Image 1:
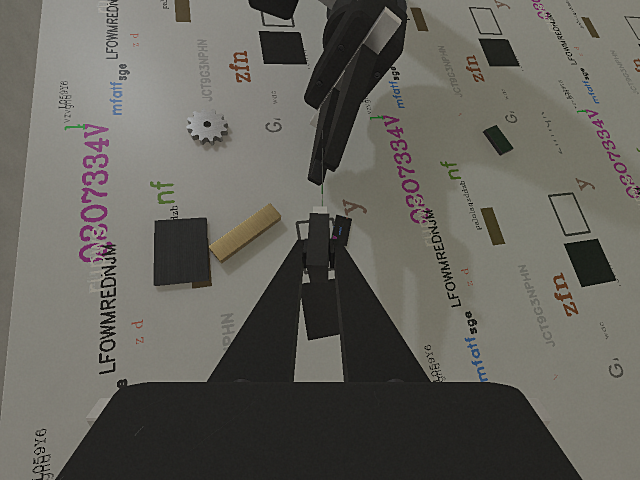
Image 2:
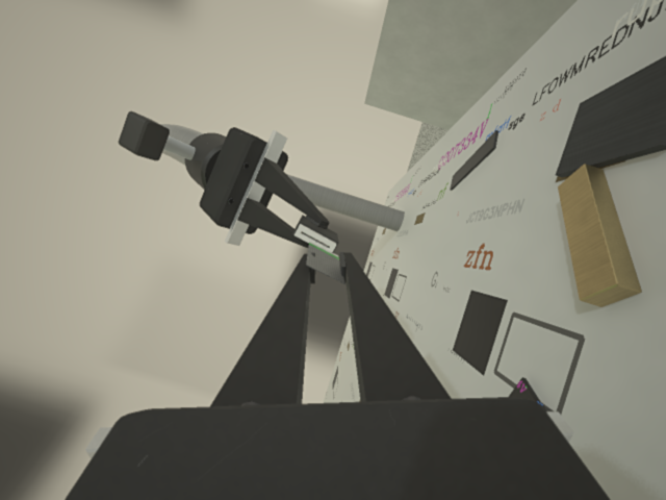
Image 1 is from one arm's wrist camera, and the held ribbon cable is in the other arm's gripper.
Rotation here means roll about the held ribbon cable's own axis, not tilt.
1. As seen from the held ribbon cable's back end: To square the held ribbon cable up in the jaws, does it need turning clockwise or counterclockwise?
Counterclockwise
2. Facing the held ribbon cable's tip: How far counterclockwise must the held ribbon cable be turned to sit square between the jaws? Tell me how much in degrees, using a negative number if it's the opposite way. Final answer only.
-29.6
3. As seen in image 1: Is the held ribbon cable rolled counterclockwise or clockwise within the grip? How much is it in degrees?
Counterclockwise, 29.6°
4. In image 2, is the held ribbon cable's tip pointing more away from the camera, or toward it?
Away
